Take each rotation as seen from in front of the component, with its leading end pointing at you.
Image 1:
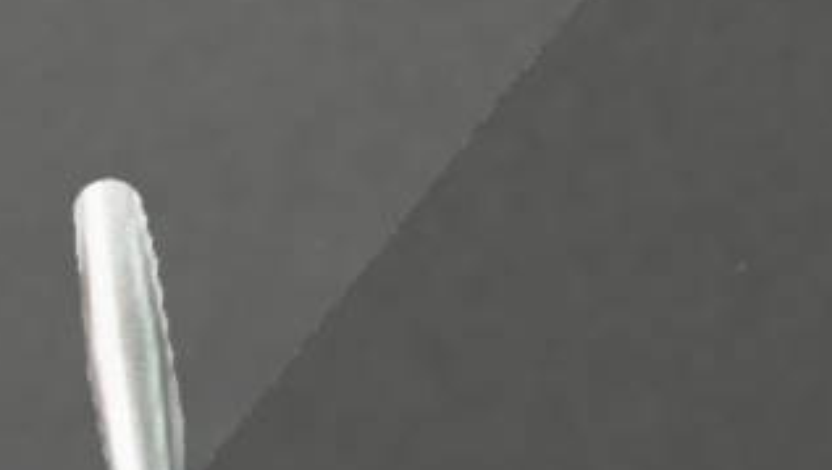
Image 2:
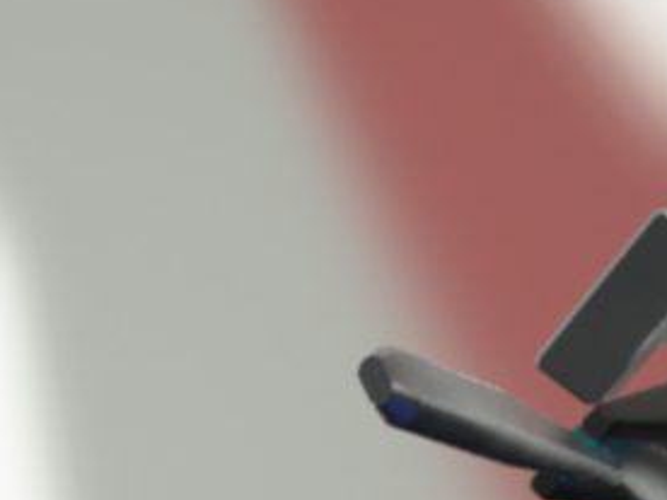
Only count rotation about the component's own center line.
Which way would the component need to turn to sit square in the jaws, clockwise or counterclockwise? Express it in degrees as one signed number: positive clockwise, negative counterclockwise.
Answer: -12

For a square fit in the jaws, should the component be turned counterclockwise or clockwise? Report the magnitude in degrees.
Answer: Counterclockwise, 12°
